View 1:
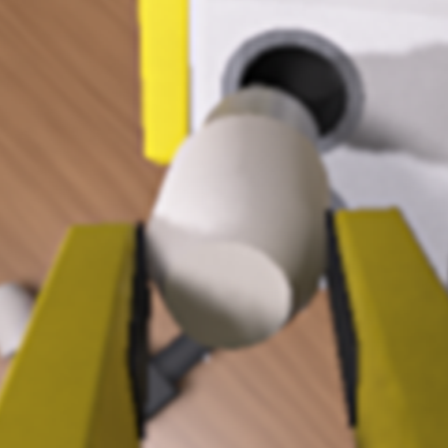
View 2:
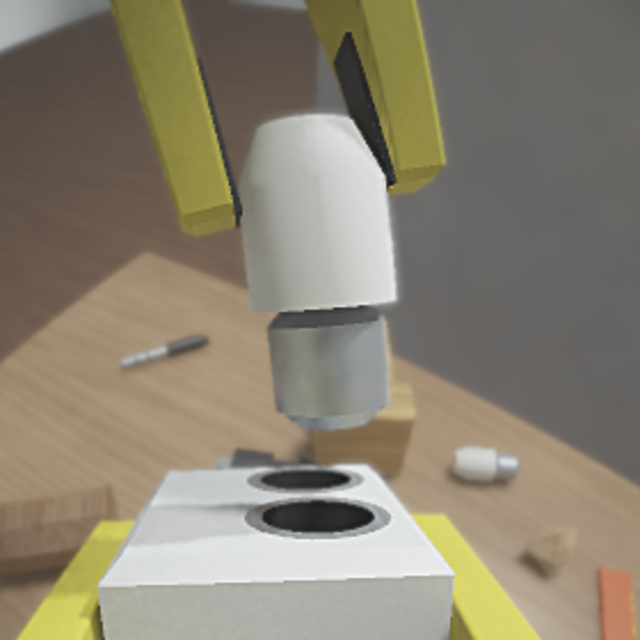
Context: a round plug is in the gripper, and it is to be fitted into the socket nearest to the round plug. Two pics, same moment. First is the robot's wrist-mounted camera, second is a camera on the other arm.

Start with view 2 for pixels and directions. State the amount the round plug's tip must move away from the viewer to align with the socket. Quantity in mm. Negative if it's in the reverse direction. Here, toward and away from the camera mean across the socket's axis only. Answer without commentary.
0
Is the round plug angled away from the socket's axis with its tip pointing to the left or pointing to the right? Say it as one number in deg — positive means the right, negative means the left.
4
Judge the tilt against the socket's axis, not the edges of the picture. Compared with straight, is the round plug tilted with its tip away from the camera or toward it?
It's tilted with its tip away from the camera.
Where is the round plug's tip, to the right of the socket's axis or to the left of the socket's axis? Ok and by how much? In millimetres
right, 2 mm
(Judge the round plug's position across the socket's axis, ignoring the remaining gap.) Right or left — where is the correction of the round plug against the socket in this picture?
Left
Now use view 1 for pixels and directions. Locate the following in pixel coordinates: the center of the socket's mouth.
(292, 95)
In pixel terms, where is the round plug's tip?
(260, 137)
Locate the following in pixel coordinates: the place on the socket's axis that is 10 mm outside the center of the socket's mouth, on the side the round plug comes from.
(279, 131)
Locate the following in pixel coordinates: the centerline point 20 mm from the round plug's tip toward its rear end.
(243, 216)
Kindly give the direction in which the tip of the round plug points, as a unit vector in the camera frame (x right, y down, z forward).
[0.09, -0.49, 0.87]
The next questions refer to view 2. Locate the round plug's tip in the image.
(333, 419)
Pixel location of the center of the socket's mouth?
(318, 515)
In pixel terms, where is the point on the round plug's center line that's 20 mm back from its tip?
(318, 253)
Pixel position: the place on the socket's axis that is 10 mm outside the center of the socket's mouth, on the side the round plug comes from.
(317, 436)
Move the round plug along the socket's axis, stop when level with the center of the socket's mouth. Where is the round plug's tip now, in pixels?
(333, 515)
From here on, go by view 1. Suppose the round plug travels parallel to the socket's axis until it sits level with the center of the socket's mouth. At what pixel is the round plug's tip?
(276, 93)
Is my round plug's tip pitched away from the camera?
Yes.
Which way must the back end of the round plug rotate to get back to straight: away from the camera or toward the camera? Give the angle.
Away from the camera, 6°
